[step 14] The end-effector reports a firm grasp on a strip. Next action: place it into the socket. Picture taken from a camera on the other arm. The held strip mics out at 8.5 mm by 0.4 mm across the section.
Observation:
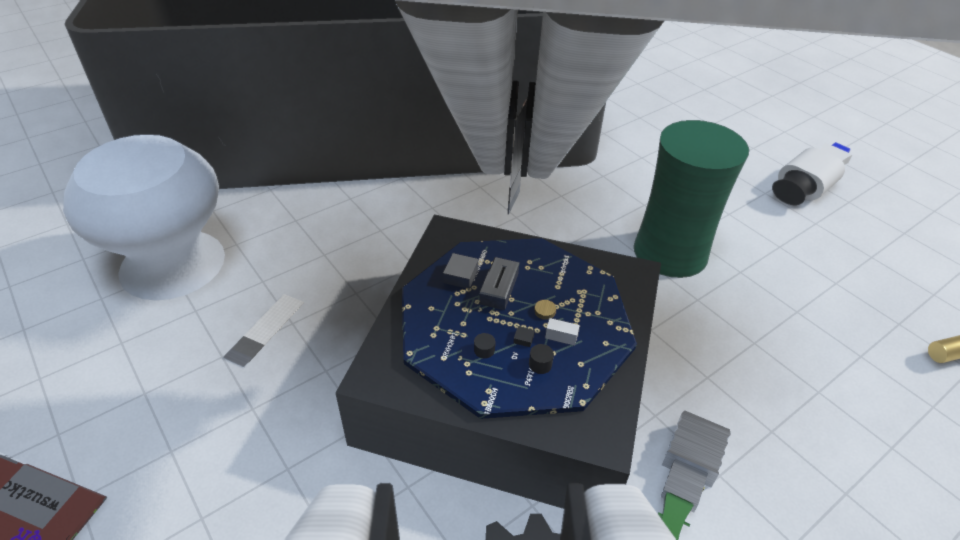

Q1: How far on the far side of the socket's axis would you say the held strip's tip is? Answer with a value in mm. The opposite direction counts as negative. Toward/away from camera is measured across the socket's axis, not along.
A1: 0.2
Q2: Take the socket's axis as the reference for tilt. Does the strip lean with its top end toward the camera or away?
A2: toward
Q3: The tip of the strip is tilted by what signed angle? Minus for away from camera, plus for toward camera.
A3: -9°
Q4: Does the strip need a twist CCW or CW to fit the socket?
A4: It needs a 4° twist CCW.
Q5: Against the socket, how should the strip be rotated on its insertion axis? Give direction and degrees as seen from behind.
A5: Anticlockwise 4°
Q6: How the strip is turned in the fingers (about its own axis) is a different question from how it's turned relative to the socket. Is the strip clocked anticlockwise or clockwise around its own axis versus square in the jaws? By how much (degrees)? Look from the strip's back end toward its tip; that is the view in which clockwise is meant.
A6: 15° clockwise
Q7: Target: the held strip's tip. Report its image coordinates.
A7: (513, 203)
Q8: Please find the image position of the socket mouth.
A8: (500, 276)
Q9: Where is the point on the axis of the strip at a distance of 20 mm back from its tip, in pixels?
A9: (518, 146)
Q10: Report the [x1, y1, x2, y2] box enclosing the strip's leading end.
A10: [507, 191, 519, 214]
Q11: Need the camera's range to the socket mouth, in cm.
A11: 19.1 cm
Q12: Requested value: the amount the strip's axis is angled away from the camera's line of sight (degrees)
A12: 42
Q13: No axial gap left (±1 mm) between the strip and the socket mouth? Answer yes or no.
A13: No
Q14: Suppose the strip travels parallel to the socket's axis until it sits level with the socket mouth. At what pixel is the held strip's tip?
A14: (507, 276)
